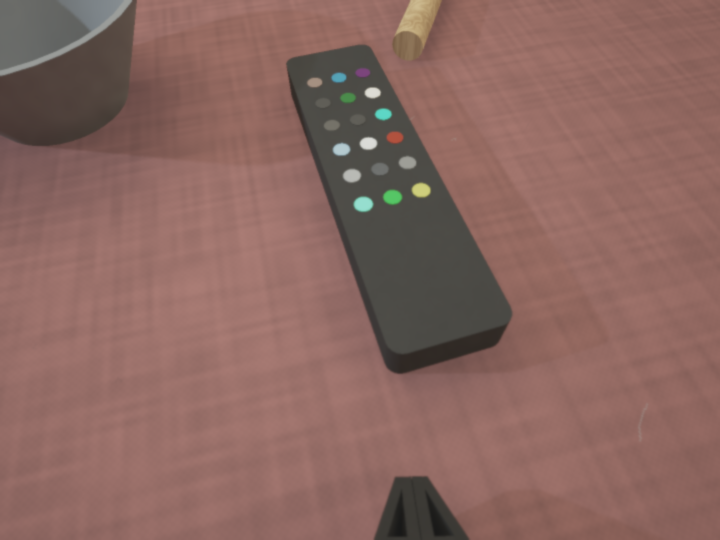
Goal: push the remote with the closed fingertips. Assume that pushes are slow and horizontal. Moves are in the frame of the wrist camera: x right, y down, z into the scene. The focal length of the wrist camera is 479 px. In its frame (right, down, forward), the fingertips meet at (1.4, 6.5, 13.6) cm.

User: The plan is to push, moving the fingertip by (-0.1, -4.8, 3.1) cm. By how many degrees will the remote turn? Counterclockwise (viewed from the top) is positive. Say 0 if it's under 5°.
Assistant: 0

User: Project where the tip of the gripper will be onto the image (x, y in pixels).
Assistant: (399, 321)

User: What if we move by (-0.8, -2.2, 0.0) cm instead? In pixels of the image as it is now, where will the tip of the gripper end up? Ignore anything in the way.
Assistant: (382, 423)

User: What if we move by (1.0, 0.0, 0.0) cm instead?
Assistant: (445, 500)
